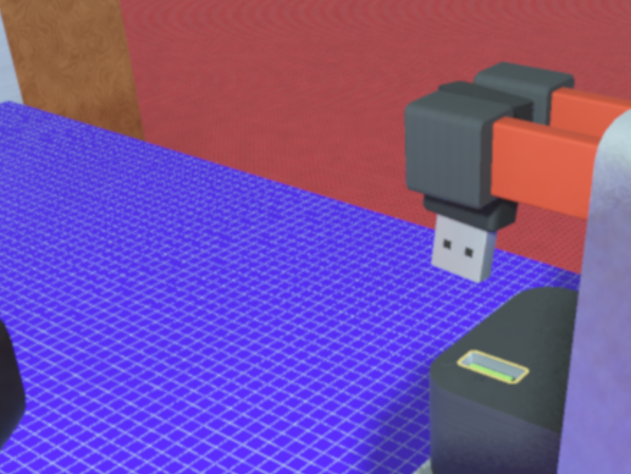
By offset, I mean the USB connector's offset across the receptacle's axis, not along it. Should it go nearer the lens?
Yes
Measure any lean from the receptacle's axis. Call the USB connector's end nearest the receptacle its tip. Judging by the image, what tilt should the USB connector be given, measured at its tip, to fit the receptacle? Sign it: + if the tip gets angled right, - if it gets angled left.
7°
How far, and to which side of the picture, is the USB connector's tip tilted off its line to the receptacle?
7° to the left
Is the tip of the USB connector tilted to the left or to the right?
The tip is tilted to the left.
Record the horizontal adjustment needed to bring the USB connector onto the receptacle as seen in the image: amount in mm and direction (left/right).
7.0 mm right
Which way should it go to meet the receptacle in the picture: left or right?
Right
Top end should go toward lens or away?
toward
